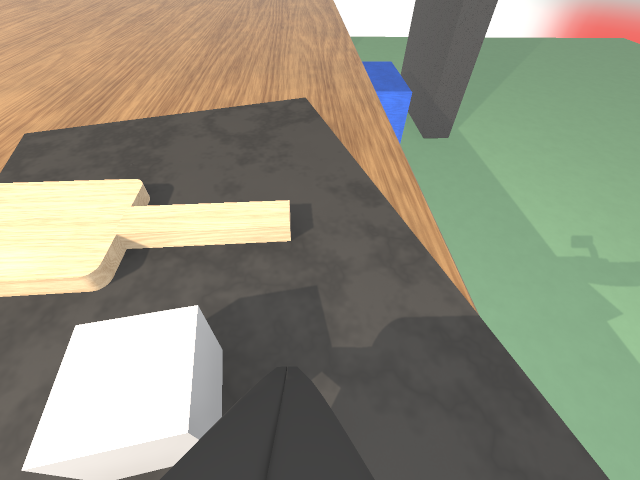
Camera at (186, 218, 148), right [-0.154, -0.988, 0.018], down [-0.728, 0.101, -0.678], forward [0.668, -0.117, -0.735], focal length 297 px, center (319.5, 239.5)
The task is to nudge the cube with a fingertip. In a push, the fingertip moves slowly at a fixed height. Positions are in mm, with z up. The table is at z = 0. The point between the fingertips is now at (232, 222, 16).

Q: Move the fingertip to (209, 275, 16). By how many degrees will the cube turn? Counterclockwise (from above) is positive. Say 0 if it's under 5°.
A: -52

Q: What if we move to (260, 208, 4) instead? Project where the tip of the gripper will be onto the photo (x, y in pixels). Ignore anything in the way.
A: (311, 321)

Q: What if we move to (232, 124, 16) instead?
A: (497, 339)

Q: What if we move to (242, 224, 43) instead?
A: (276, 320)

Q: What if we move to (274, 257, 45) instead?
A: (195, 262)
